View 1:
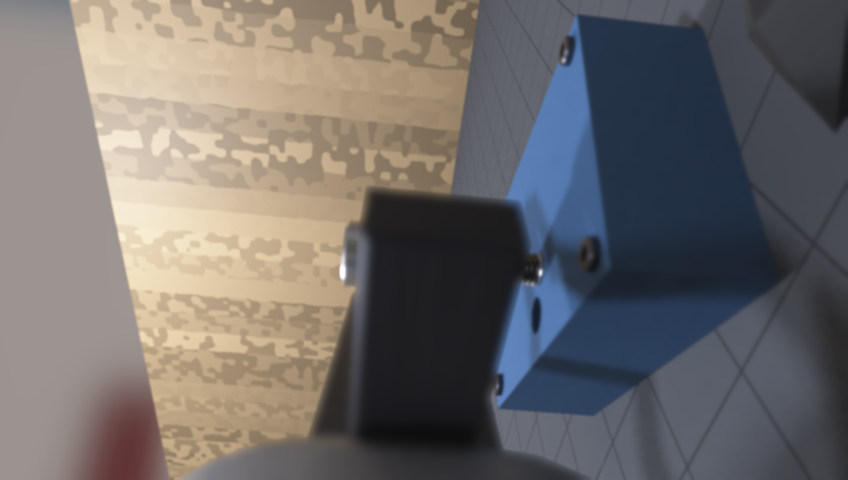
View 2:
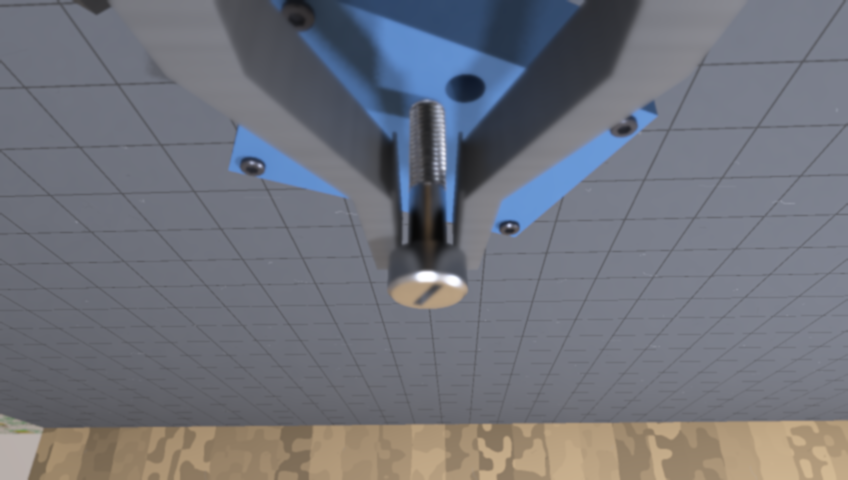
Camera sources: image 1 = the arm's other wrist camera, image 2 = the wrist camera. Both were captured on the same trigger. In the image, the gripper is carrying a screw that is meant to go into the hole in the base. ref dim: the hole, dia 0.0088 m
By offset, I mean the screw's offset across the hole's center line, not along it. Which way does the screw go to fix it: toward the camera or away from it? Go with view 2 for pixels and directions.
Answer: Toward the camera, 6.4 mm.

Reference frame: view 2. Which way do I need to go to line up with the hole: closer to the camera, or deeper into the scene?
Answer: Closer to the camera.

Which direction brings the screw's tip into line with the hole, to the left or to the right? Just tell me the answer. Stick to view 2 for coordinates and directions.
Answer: right

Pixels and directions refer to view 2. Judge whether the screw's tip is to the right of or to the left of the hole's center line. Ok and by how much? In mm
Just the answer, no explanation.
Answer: left, 8.5 mm

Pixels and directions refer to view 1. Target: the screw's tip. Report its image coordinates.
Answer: [538, 269]

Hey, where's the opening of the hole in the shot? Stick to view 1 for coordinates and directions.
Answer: [536, 315]

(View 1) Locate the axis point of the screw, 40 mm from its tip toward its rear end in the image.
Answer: [368, 254]

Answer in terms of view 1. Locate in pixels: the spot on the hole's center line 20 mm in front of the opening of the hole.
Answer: [451, 308]

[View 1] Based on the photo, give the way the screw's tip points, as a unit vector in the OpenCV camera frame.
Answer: [0.99, 0.09, 0.06]

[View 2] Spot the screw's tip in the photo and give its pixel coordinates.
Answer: [427, 110]

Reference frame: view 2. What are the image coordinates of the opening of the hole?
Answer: [465, 88]

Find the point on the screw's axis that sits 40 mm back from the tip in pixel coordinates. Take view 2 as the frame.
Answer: [427, 268]

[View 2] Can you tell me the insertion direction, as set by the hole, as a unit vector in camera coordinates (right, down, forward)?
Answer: [0.00, -0.88, 0.48]

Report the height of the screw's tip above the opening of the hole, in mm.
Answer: 0.2 mm

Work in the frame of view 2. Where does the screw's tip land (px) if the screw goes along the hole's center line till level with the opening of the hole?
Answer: [427, 110]

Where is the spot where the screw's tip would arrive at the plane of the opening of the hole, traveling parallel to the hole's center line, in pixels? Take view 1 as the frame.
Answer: [539, 269]

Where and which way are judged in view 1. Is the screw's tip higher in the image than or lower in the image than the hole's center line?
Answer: higher
